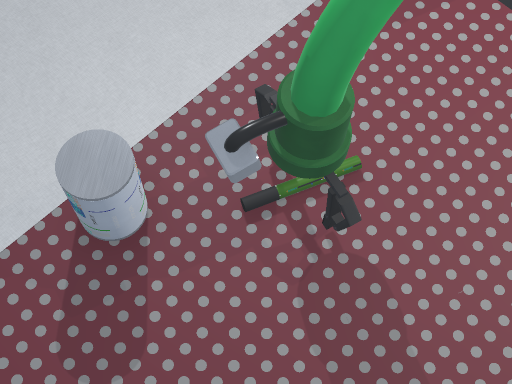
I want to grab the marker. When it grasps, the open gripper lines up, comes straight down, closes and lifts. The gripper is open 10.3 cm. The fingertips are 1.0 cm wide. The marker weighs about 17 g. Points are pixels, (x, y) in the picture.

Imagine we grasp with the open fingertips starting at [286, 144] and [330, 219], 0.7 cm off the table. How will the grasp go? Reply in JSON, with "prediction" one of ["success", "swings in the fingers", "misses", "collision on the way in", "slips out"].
{"prediction": "success"}
